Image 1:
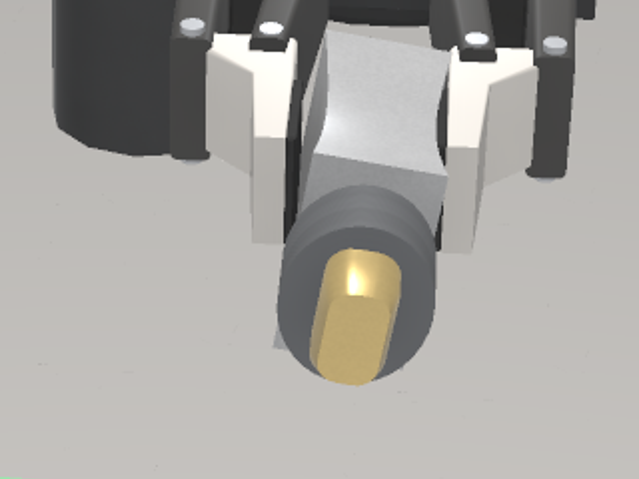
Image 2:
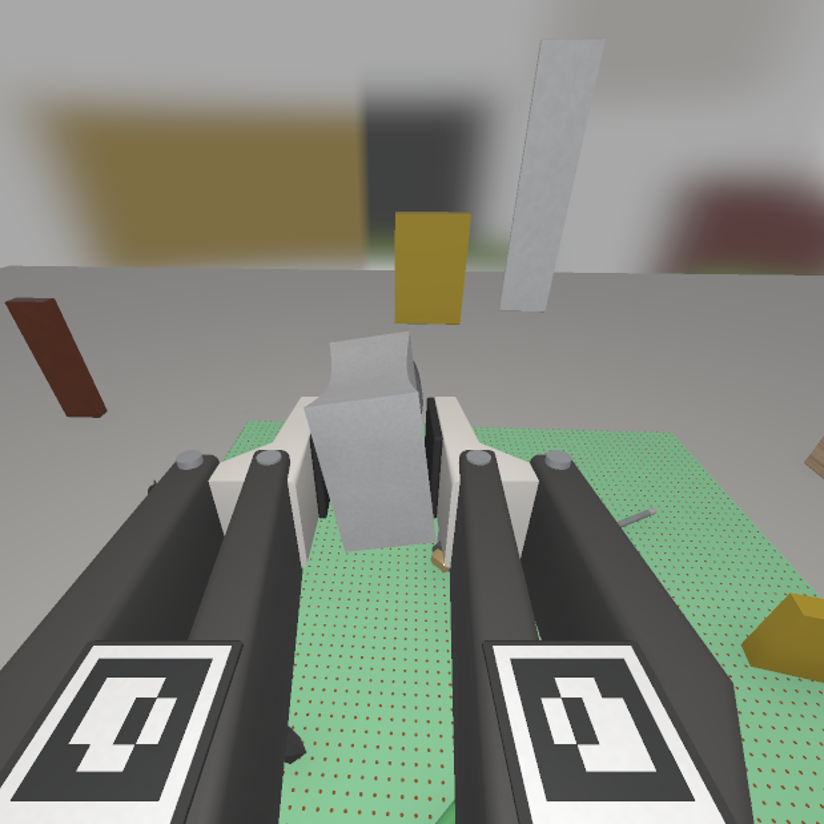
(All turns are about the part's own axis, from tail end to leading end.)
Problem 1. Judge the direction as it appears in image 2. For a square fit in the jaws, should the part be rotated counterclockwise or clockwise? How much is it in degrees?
Clockwise, 8°

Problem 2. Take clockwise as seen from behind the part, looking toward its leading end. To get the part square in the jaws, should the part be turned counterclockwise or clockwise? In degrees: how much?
Clockwise, 8°
